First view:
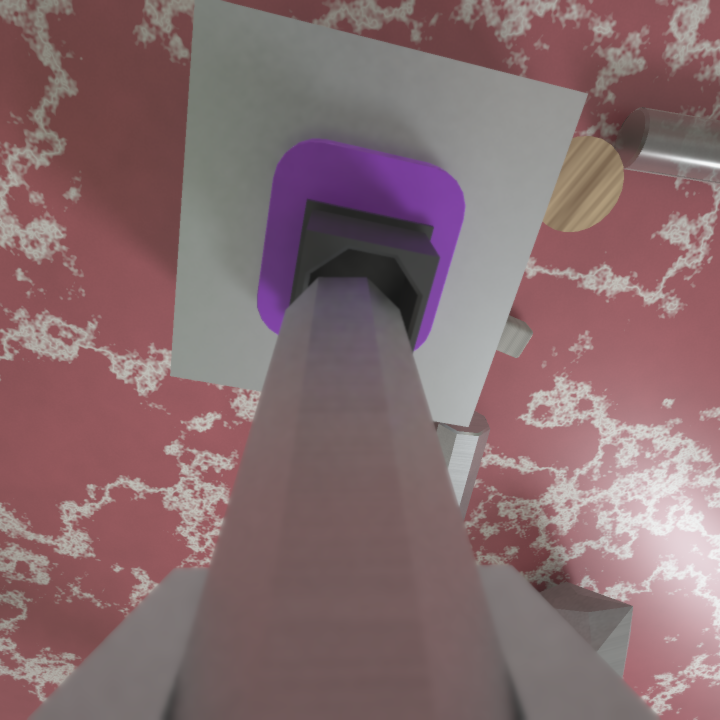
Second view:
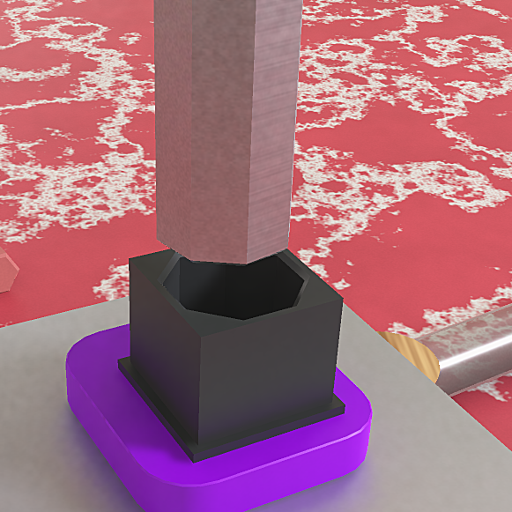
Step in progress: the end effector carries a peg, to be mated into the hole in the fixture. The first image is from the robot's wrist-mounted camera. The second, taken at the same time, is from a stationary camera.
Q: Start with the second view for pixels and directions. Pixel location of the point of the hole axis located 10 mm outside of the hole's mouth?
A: [236, 233]
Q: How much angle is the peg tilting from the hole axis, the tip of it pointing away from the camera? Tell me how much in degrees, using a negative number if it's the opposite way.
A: -1
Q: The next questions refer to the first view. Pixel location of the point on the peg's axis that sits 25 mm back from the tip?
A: [343, 380]
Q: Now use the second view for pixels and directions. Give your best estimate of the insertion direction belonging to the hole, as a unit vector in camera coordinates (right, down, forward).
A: [-0.07, 0.82, 0.56]
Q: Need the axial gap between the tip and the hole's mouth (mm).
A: 11.5
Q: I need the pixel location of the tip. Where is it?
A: [224, 235]
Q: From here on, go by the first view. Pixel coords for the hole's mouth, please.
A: [359, 307]
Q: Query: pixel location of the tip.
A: [342, 330]
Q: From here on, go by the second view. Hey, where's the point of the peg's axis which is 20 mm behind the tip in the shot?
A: [226, 137]
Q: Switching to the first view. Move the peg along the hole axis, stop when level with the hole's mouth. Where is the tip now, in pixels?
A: [343, 311]
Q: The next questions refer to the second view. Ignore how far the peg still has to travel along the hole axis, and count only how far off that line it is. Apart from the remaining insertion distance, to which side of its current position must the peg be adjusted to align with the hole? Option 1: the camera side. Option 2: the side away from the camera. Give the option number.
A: 2
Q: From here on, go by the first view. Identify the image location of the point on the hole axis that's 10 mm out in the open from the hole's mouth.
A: [361, 322]
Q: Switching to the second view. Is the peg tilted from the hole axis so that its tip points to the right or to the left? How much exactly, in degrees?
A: 1° right
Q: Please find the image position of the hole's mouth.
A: [234, 277]
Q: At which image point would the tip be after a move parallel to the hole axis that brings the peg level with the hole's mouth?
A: [222, 286]
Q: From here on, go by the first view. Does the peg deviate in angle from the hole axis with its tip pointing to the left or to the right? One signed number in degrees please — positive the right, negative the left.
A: 0
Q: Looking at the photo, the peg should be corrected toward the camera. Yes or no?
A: Yes
